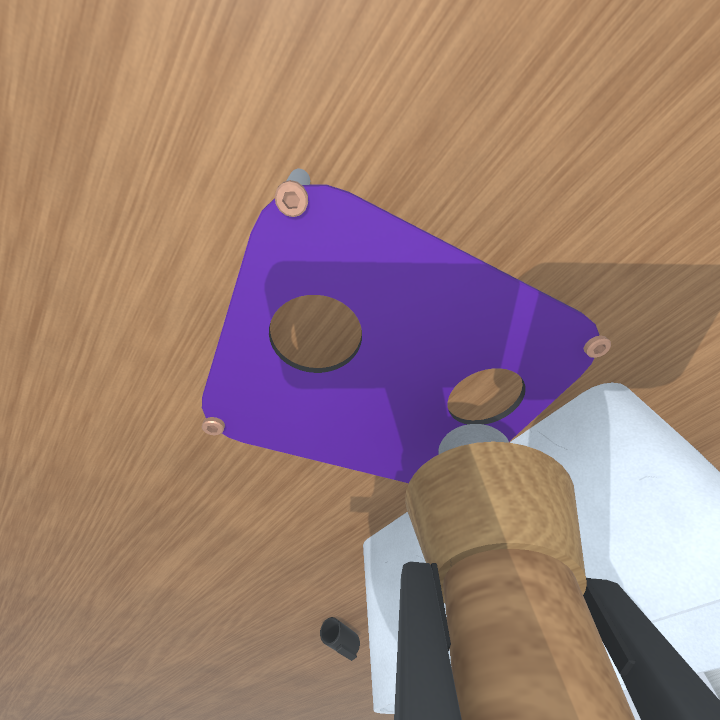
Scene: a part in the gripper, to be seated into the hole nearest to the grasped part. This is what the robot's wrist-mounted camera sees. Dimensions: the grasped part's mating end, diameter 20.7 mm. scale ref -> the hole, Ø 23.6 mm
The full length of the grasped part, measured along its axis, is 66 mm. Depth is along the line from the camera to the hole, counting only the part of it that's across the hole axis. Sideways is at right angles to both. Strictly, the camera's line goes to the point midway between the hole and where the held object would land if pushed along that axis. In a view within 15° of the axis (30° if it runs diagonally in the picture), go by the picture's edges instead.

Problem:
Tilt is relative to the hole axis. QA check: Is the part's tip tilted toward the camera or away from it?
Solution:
The tip is tilted 11.1° away from the camera.
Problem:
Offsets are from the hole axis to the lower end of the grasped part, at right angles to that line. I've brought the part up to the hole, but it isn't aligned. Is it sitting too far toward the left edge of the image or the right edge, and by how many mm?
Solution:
The left edge, 10 mm
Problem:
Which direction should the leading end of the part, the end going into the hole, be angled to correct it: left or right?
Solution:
left
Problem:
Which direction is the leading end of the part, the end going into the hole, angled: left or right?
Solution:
right
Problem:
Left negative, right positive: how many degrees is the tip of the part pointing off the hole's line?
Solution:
4.9°
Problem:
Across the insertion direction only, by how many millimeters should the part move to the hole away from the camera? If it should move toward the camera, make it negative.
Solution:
-8 mm
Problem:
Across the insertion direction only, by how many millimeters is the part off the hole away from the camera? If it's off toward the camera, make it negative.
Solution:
+8 mm
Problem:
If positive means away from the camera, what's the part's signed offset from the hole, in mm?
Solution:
+8 mm
